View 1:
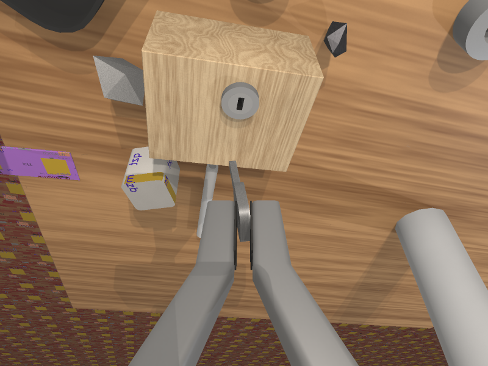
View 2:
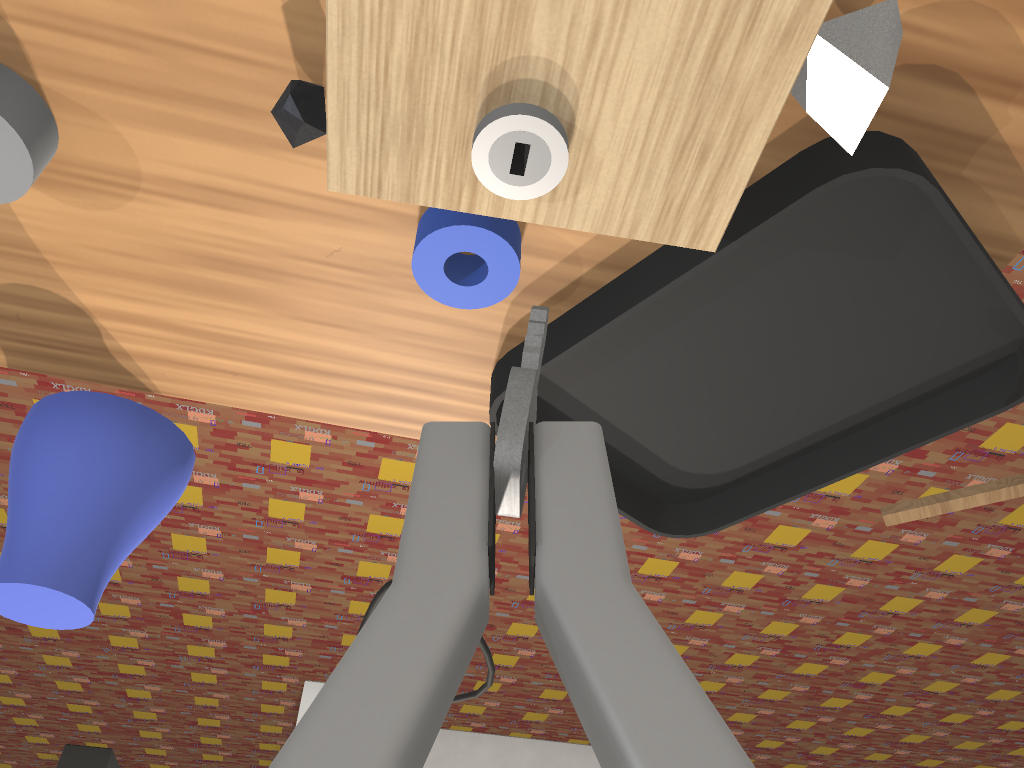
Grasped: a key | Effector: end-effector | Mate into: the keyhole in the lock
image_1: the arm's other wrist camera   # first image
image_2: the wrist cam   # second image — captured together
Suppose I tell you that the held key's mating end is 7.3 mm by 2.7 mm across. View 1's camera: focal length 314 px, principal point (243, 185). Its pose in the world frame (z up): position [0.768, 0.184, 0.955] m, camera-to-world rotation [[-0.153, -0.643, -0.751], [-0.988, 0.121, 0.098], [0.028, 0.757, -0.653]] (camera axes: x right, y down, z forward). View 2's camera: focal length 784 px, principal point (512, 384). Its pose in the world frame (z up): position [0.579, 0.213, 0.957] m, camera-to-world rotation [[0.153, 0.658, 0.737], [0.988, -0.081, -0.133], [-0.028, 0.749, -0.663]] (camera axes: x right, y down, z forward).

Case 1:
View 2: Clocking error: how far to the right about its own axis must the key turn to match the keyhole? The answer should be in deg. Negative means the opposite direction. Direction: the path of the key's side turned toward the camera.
10
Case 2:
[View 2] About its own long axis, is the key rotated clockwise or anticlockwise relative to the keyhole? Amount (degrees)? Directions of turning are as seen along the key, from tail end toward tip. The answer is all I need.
anticlockwise, 10°
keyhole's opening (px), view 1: (240, 103)
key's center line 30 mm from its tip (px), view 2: (514, 454)
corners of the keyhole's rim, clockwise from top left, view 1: (238, 97), (244, 98), (242, 110), (236, 109)
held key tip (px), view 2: (540, 310)
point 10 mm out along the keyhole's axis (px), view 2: (518, 187)
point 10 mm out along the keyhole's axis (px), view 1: (240, 115)
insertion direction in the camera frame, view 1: [-0.03, -0.76, 0.65]
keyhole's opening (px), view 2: (519, 159)
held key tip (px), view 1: (232, 162)
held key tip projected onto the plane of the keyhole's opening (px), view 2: (541, 163)
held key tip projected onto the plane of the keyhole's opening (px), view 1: (231, 102)
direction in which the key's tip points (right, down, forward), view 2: [0.15, -0.77, 0.62]
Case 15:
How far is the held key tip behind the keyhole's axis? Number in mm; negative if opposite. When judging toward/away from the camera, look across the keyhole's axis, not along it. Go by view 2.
0.9
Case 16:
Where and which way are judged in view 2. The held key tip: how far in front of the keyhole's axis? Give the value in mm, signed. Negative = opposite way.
-0.9
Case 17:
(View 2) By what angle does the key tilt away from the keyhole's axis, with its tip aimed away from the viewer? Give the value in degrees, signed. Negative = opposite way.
-3
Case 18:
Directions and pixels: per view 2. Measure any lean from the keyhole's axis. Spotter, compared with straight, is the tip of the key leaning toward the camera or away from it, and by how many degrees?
Toward the camera, 3°
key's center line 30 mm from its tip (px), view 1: (242, 216)
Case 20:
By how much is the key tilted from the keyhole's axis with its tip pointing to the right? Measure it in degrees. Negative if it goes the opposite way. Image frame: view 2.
7
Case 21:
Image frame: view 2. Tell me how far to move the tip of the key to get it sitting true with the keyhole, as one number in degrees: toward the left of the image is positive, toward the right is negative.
7°
